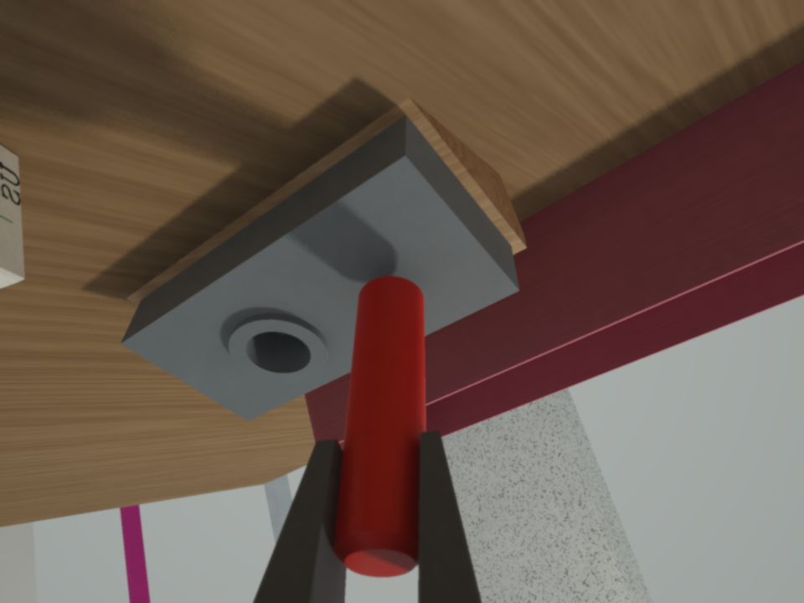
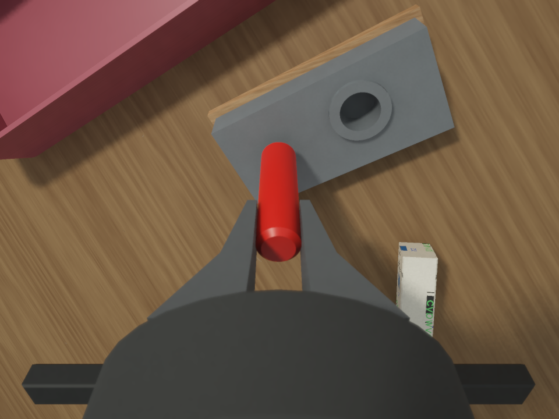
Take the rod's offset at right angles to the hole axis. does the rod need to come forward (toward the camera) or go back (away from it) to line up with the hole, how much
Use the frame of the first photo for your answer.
back, 30.5 mm
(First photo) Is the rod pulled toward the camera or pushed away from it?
pulled
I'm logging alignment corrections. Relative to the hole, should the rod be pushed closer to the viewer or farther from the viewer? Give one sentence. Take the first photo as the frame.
It should be pushed farther from the viewer.
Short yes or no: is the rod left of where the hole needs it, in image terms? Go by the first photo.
No
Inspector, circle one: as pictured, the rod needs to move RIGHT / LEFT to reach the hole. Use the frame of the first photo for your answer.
Left
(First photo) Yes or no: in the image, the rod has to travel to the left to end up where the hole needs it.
Yes
